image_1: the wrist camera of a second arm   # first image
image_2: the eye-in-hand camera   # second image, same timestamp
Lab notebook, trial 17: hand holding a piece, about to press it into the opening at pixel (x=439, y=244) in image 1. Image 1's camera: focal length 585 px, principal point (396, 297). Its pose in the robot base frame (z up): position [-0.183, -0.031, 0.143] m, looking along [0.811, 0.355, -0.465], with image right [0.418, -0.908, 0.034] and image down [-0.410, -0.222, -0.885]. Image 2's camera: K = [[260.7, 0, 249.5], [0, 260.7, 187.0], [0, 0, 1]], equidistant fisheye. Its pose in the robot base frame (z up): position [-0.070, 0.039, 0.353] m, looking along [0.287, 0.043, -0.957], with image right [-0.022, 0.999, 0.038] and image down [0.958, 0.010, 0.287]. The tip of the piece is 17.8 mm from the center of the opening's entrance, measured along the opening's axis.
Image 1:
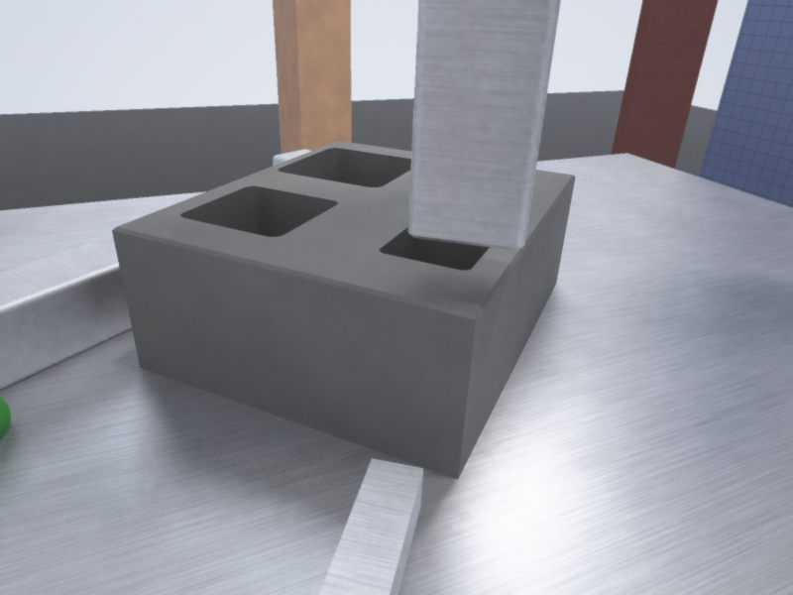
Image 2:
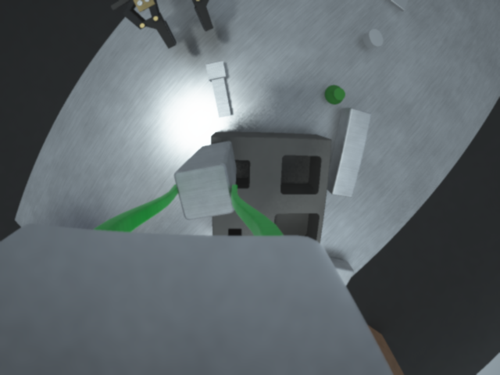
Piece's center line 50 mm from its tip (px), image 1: (488, 48)
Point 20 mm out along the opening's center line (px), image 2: (234, 178)
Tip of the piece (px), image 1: (471, 225)

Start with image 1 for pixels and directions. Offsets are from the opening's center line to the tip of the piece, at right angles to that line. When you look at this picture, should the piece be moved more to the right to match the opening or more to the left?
left

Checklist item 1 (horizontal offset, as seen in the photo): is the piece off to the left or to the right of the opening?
Right
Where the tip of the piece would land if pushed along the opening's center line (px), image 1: (466, 277)
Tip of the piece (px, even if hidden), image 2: (218, 158)
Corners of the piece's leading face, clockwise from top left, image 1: (431, 204), (525, 214), (519, 250), (410, 237)

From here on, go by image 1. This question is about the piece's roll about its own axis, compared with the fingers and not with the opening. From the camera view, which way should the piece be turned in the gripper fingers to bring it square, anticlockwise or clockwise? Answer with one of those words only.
clockwise
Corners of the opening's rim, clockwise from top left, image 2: (220, 159), (250, 160), (249, 188), (220, 188)
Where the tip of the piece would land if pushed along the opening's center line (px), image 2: (219, 155)
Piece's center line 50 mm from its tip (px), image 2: (214, 168)
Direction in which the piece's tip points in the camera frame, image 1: [-0.03, 0.88, 0.47]

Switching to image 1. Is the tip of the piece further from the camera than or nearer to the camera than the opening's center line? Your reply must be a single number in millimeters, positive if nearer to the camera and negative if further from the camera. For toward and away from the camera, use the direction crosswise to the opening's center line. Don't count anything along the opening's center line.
+25.9

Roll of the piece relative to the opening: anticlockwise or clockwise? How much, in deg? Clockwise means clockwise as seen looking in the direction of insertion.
Anticlockwise, 11 deg

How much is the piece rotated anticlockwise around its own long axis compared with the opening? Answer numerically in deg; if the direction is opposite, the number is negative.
+11
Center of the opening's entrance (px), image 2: (235, 174)
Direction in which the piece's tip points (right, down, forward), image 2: [-0.04, -0.29, 0.96]
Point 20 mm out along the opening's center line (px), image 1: (442, 190)

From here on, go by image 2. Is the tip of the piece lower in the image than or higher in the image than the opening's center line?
Higher

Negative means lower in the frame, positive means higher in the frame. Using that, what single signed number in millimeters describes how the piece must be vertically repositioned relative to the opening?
-22.0 mm
